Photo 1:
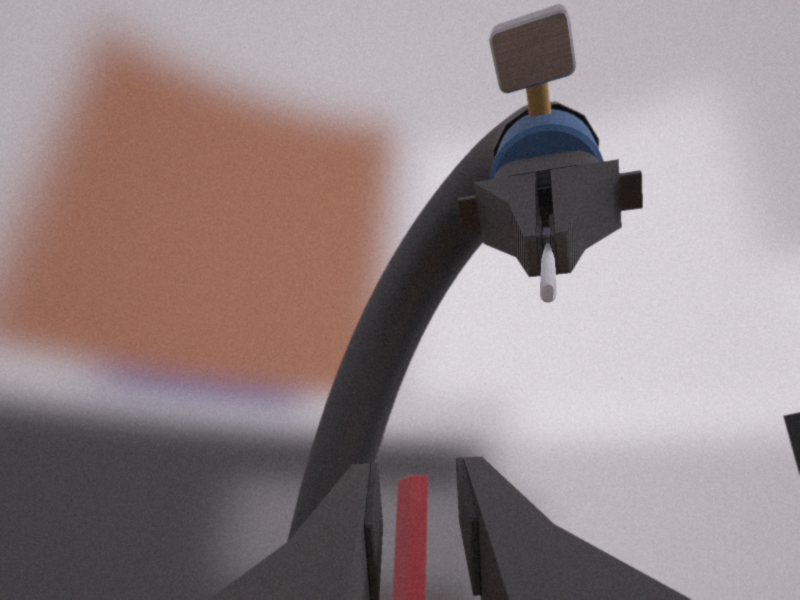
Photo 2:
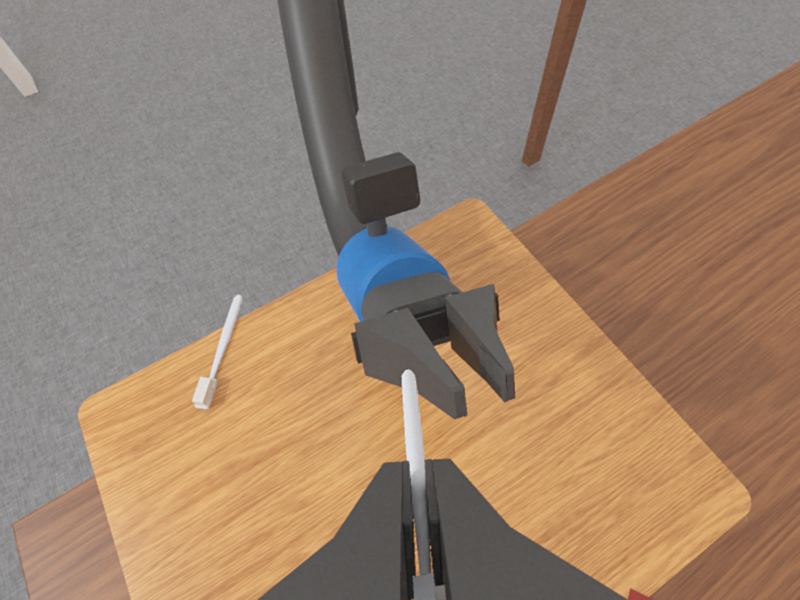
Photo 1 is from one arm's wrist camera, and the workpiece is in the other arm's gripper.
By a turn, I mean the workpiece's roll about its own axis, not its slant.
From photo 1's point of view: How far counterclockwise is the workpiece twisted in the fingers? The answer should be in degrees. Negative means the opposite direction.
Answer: -6
